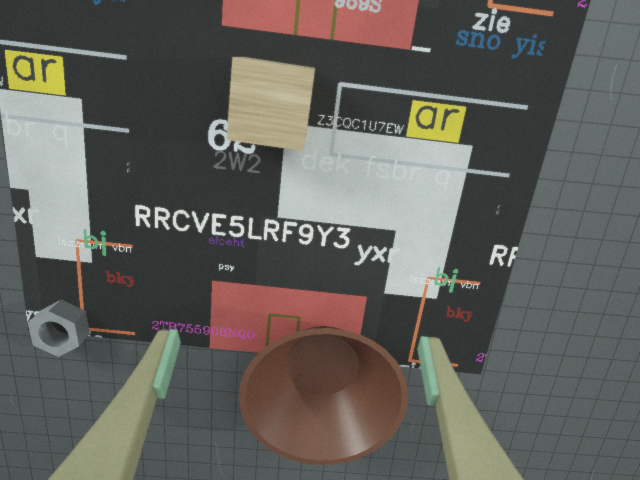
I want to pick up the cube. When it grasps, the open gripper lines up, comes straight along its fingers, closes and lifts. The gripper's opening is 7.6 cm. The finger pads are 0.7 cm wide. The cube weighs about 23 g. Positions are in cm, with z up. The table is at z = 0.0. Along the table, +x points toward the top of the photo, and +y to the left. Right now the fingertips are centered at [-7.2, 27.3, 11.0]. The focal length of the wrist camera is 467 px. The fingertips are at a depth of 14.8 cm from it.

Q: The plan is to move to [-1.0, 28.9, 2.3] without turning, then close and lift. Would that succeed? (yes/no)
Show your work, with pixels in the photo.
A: Open fingertips: [181, 106] and [353, 112]
Their height above the table: 2.3 cm
Way in: clear.
The fingers overlap it by 1.3 cm from their tips.
Width at the pads: 3.4 cm
Once gripped, the pads press on it about 5° from head-on.
Weight: about 23 g
Center of mass: [273, 102]
The pads can hold that.
Answer: yes

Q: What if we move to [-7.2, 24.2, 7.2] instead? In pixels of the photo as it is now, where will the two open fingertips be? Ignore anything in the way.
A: [285, 282] and [479, 288]

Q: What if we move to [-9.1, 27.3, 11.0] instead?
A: [185, 384] and [414, 390]

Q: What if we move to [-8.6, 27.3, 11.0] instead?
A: [183, 370] and [415, 376]
